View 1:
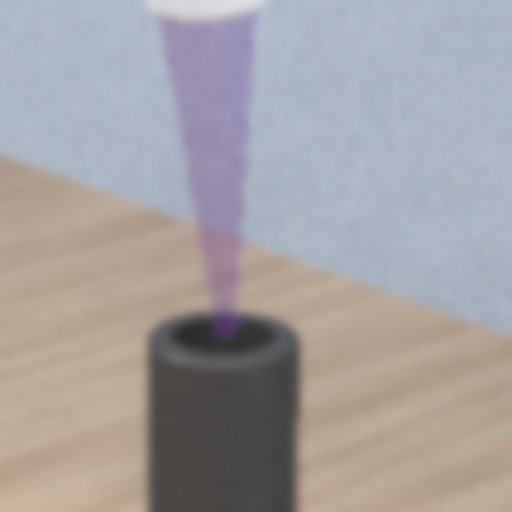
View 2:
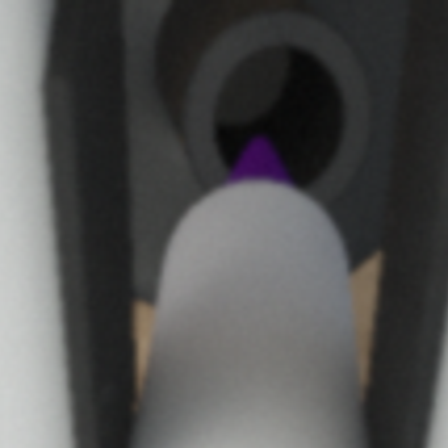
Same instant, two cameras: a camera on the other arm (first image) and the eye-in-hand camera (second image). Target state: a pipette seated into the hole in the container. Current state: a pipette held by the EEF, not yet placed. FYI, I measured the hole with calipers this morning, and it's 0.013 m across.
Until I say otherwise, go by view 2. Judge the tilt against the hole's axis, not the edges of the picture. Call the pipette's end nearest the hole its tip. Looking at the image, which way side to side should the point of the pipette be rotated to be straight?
Left
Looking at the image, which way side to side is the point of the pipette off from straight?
Right
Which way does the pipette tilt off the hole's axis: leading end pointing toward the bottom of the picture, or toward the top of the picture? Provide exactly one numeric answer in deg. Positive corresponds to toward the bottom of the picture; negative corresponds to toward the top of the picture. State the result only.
-3
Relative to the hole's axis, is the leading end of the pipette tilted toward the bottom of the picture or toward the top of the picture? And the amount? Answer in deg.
Up, 3°
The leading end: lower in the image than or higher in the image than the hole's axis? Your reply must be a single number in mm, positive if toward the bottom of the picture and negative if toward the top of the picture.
2
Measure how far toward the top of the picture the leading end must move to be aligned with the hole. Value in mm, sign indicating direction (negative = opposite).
2
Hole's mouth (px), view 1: (223, 335)
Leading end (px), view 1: (225, 332)
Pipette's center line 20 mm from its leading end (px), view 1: (216, 175)
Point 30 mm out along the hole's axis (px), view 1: (224, 92)
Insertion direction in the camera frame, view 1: [0.00, 1.00, 0.06]
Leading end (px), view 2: (260, 152)
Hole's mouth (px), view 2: (279, 122)
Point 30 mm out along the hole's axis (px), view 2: (327, 187)
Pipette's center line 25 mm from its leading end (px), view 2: (257, 223)
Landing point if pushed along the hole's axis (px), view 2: (258, 149)
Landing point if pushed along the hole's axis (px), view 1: (225, 344)
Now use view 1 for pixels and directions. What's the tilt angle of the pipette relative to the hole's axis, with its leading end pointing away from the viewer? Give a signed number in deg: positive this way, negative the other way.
7
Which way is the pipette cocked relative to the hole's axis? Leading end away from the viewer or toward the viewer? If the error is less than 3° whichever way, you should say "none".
Away
